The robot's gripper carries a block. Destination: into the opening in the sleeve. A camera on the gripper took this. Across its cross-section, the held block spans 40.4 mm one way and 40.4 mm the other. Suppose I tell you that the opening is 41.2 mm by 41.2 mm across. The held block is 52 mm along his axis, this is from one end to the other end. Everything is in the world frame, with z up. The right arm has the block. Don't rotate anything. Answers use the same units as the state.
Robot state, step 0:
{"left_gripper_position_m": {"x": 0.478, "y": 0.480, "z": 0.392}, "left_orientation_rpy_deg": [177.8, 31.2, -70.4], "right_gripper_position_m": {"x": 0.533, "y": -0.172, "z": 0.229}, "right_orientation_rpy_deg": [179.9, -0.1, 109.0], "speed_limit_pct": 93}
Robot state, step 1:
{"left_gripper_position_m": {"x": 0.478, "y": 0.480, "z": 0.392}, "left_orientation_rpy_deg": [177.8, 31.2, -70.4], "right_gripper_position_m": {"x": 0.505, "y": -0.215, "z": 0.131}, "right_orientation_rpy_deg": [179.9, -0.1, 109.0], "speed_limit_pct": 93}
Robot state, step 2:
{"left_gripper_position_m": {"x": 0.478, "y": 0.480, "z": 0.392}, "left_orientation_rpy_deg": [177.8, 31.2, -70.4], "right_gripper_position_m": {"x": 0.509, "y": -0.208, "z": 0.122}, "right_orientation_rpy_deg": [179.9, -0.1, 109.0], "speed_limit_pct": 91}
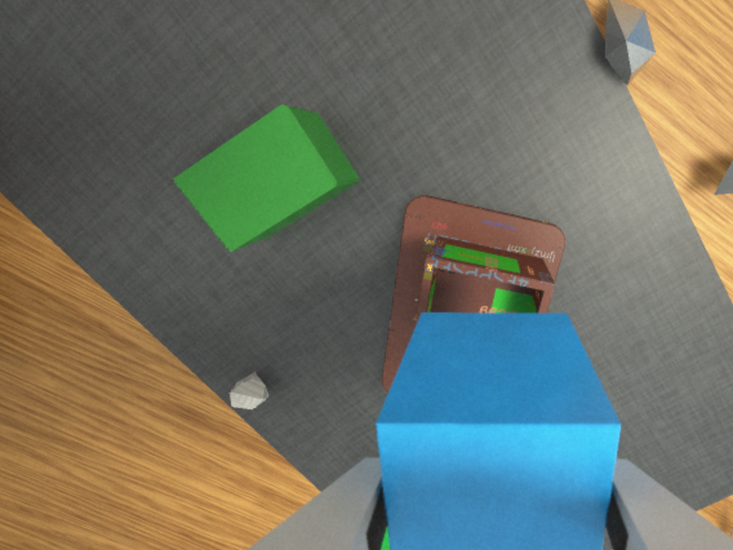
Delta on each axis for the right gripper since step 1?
{"x": 0.004, "y": 0.007, "z": -0.009}
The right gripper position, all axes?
{"x": 0.509, "y": -0.208, "z": 0.122}
